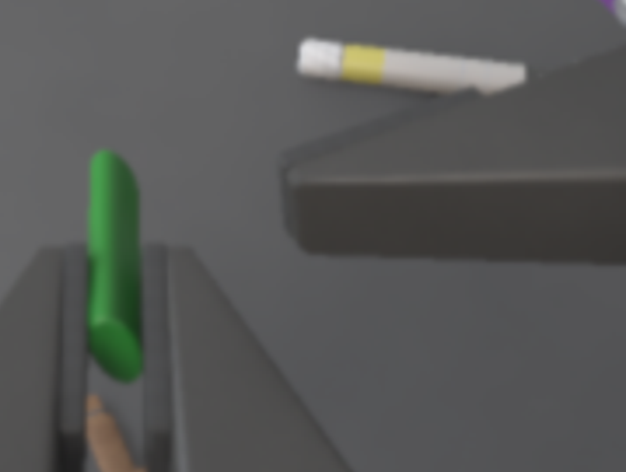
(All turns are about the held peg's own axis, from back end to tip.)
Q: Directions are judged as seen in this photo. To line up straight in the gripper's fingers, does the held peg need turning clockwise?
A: yes
